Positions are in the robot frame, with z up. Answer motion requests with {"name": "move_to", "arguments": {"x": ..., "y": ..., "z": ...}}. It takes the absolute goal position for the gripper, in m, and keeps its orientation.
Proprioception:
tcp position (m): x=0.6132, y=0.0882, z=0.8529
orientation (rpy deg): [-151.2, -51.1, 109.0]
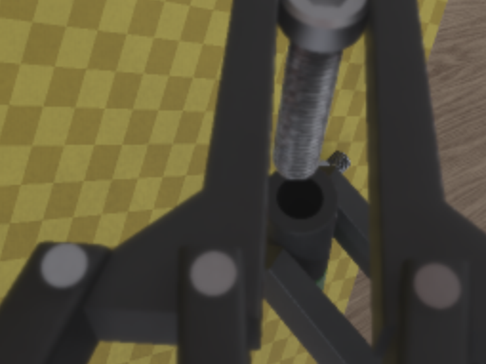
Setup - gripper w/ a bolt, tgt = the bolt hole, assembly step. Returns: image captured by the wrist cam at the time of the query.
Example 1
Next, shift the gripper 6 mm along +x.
{"name": "move_to", "arguments": {"x": 0.6192, "y": 0.0882, "z": 0.8529}}
